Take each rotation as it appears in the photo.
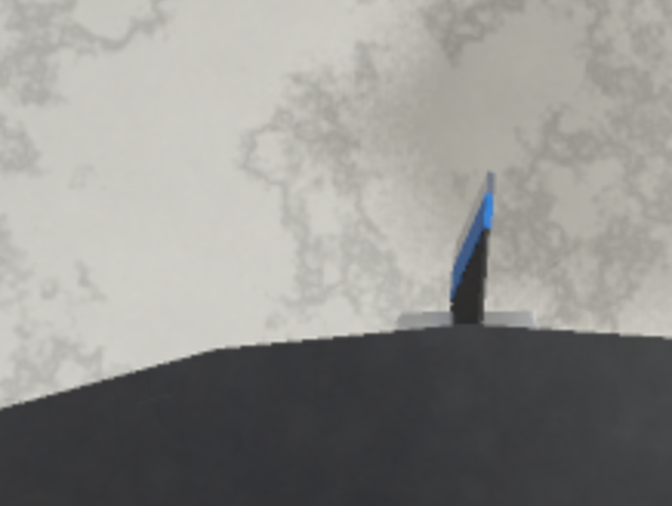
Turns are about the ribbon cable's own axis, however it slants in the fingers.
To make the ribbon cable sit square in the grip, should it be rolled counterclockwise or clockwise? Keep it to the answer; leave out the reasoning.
counterclockwise
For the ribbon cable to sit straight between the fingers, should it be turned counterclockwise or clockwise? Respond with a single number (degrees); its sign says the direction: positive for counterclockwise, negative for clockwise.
19
